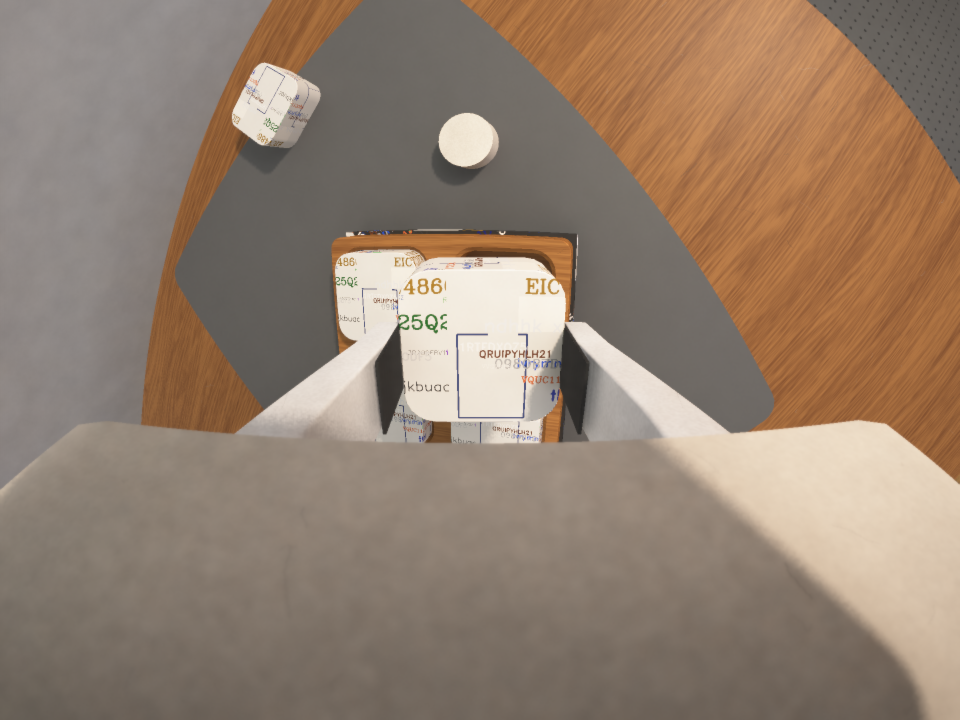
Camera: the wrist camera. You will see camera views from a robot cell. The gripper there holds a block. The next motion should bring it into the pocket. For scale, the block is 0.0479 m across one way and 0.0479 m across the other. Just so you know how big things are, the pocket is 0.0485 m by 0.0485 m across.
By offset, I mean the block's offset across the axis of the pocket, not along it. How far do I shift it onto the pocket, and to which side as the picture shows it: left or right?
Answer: 6.6 mm to the left
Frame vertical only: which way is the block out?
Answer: Toward the top
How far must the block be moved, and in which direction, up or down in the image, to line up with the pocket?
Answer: 4.5 mm down
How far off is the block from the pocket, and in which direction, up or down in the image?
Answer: 4.5 mm up
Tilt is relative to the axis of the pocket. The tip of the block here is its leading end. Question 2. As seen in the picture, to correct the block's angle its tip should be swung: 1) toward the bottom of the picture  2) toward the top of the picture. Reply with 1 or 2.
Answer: 1
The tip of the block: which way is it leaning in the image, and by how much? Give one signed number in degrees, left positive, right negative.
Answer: 15°
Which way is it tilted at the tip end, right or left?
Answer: left
